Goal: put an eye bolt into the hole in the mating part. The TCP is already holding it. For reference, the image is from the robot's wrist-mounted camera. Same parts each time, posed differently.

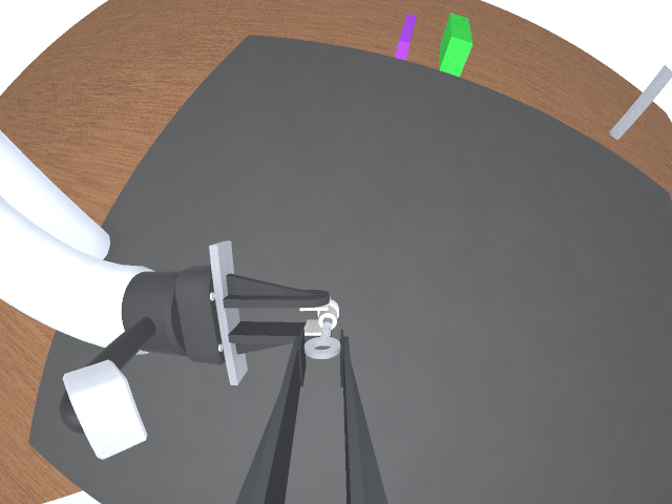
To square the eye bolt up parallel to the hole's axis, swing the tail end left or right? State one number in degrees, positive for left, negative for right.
-4

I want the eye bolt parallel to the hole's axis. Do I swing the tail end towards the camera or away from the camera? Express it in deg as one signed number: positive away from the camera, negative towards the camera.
-4

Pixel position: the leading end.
[327, 325]

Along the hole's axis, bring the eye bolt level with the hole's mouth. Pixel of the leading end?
[327, 321]

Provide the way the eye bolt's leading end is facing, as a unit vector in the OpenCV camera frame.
[0.07, -0.21, 0.98]

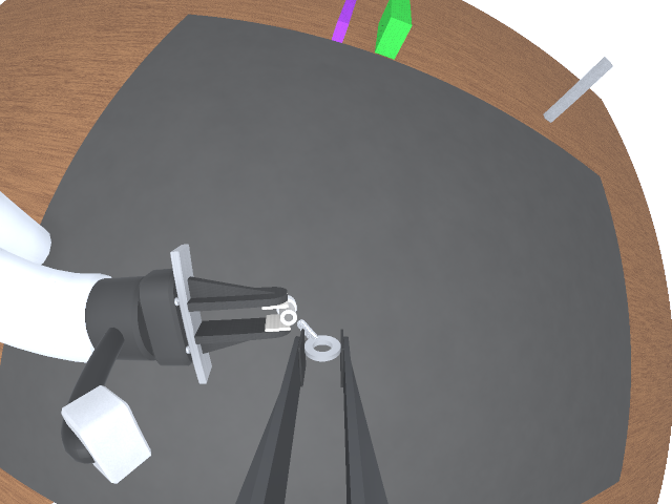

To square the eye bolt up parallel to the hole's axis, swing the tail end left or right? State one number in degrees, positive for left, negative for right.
16

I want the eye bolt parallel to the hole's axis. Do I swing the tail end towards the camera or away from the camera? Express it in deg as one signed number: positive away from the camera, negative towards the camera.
-9

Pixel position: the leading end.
[300, 323]

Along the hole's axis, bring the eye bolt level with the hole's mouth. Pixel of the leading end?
[296, 307]

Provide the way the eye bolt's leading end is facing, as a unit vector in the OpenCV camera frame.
[-0.50, -0.30, 0.81]

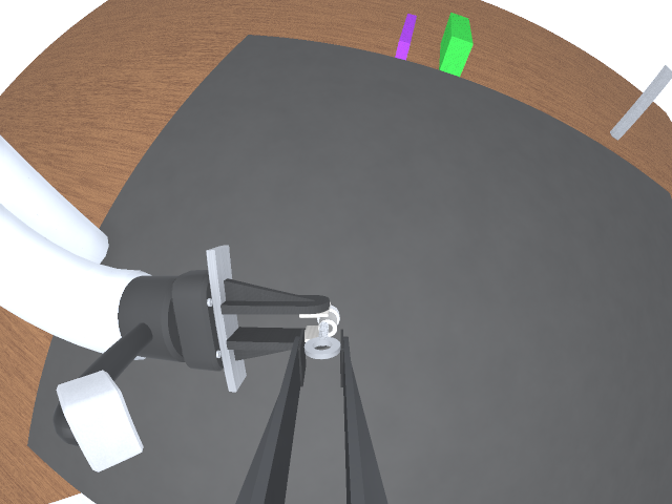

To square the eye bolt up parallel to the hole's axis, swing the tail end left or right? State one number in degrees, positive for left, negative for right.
0

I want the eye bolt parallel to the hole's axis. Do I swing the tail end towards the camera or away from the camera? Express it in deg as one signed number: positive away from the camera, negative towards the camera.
-4

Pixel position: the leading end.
[324, 325]

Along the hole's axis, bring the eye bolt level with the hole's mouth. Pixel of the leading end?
[324, 324]

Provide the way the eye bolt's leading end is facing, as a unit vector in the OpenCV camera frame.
[0.00, -0.21, 0.98]

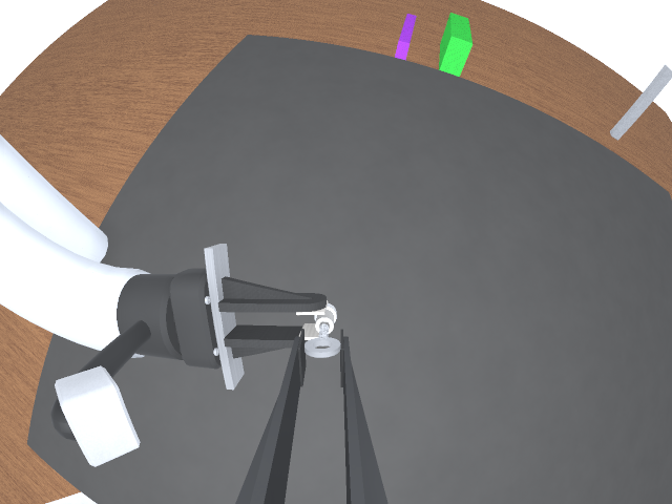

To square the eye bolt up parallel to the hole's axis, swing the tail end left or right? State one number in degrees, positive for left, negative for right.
0

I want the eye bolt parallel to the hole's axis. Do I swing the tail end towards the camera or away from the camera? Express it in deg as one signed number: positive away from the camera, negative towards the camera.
0

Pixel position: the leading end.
[324, 327]

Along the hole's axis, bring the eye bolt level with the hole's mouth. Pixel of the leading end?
[324, 326]

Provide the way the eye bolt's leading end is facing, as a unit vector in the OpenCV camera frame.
[0.00, -0.14, 0.99]

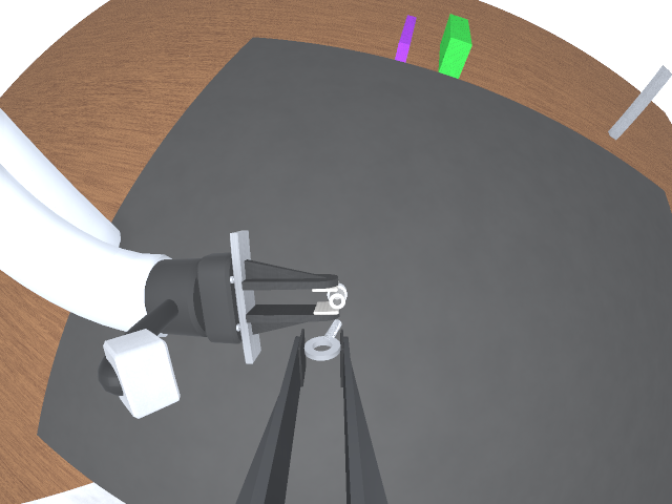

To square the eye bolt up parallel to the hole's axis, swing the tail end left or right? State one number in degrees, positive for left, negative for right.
-17

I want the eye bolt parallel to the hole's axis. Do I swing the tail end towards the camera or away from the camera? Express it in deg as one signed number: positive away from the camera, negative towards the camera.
-9

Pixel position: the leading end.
[337, 323]

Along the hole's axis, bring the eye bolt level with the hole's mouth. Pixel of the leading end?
[337, 306]

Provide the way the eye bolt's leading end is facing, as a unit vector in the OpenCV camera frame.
[0.30, -0.28, 0.91]

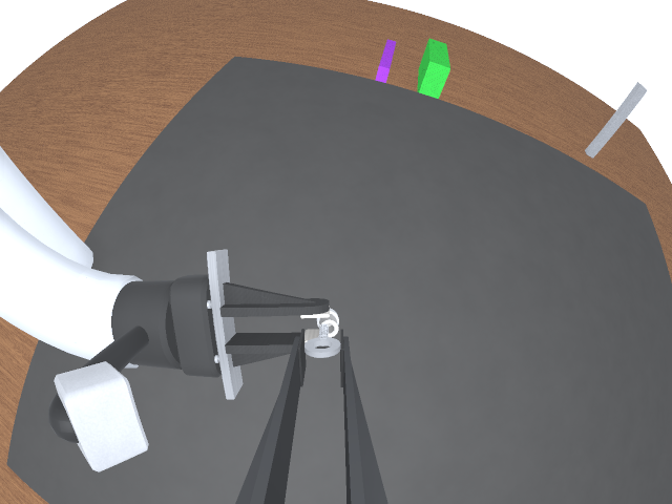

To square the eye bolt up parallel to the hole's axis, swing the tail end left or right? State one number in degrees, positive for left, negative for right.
-5

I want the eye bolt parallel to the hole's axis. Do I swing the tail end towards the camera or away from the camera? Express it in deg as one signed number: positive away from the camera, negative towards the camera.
-4

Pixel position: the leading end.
[324, 327]

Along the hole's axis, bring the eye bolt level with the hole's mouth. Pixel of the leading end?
[324, 326]

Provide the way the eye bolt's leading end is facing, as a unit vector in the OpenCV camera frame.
[0.00, -0.14, 0.99]
